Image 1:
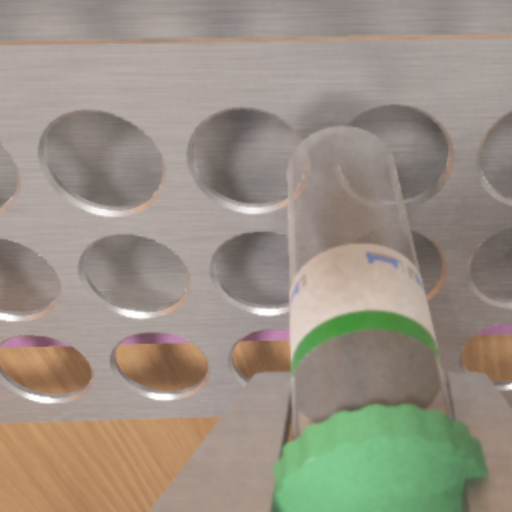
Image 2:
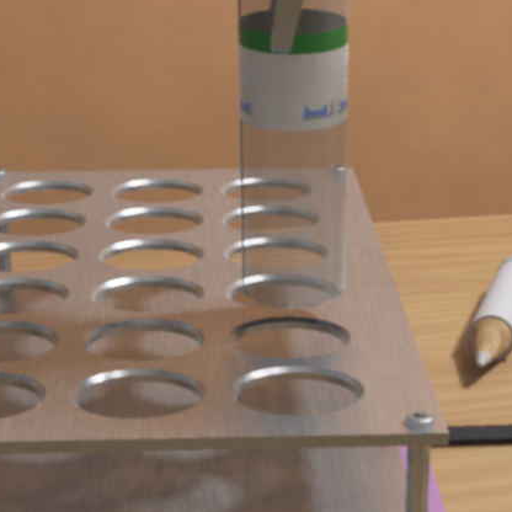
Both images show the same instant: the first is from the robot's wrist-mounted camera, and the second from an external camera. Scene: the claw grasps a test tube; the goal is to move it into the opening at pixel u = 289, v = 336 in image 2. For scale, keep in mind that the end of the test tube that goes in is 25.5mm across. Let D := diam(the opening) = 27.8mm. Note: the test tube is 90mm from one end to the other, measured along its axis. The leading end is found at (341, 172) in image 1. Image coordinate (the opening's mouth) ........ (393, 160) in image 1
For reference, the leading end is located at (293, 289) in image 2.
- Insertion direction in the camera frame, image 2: [0.00, 0.93, 0.37]

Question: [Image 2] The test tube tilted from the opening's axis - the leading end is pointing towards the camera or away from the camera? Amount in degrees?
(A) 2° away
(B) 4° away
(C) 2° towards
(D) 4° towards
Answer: B
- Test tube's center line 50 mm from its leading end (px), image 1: (359, 315)
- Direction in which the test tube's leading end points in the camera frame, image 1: [-0.12, -0.64, 0.76]
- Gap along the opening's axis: 0.78 cm
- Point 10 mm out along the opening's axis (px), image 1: (395, 182)
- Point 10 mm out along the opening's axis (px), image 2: (289, 297)

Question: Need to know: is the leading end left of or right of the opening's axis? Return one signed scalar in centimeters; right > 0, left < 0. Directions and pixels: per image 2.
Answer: 0.10

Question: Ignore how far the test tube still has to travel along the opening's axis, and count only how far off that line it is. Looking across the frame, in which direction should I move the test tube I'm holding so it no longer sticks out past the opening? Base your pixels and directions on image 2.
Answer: To the left.
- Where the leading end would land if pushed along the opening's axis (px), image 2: (293, 319)
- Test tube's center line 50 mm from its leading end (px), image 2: (293, 93)
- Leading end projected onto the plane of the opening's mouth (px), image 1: (342, 155)

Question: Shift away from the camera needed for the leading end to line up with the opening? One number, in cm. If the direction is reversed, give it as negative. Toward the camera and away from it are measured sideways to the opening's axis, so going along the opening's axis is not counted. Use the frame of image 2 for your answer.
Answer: -1.27
